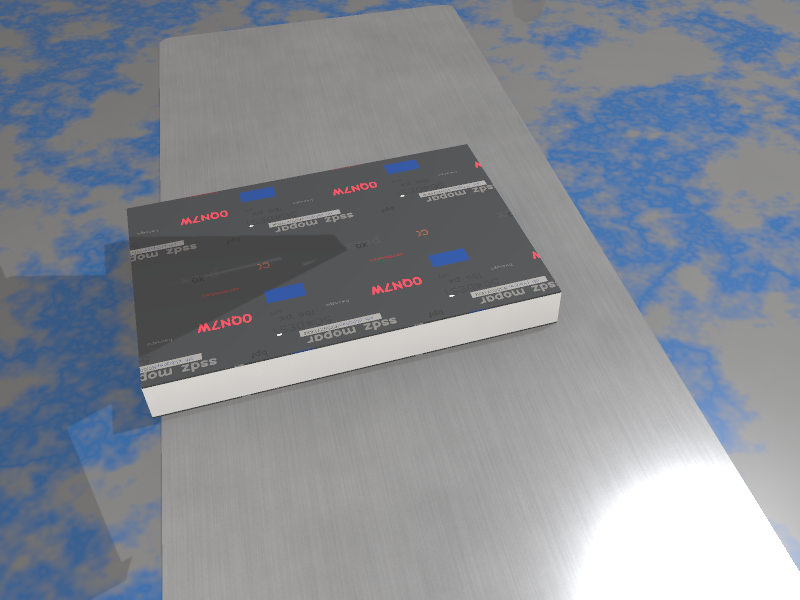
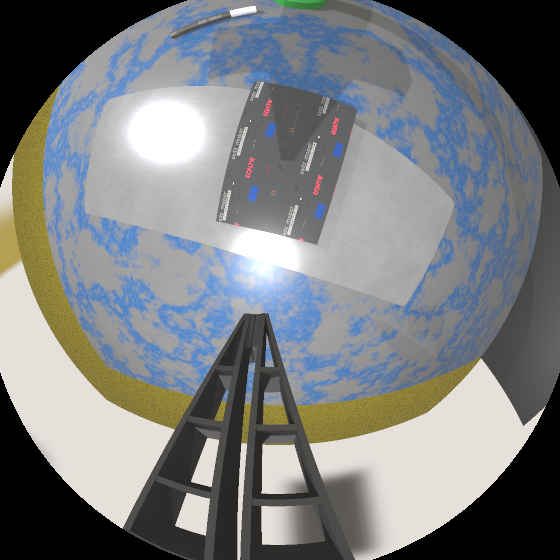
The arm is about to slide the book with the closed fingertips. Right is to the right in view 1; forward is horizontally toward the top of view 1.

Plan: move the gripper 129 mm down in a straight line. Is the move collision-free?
Yes.
